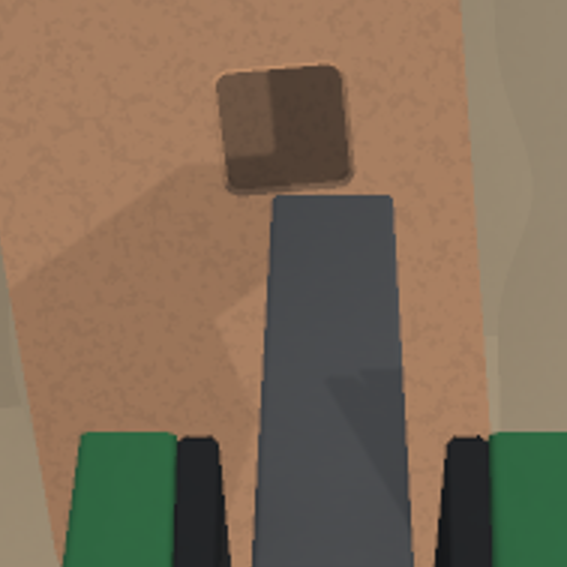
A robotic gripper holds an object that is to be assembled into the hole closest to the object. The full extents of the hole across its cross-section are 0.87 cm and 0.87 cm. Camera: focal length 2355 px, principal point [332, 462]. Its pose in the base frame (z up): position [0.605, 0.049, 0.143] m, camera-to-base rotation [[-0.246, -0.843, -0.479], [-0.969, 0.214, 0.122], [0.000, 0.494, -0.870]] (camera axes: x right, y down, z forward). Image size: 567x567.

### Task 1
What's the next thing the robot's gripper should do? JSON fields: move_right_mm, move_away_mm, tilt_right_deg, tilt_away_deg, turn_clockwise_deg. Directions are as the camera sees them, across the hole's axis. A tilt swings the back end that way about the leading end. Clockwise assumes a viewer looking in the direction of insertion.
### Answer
{"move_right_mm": -3.4, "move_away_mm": -1.0, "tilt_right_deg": 0, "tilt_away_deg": 0, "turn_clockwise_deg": -5}
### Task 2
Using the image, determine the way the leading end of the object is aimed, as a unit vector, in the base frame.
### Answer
[0.00, 0.00, -1.00]
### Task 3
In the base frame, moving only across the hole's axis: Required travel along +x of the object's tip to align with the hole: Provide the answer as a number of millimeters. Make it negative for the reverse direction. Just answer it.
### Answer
1.9
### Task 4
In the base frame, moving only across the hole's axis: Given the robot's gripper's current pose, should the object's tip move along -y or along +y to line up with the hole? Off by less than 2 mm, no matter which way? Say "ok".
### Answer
+y
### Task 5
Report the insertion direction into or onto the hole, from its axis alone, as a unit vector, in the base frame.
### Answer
[0.00, 0.00, -1.00]
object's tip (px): [332, 249]
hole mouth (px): [283, 129]
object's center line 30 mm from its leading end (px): [332, 487]
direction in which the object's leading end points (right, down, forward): [0.00, -0.49, 0.87]
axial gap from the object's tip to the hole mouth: 17.5 mm
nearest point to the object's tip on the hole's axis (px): [278, 233]
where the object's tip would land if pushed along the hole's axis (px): [332, 144]
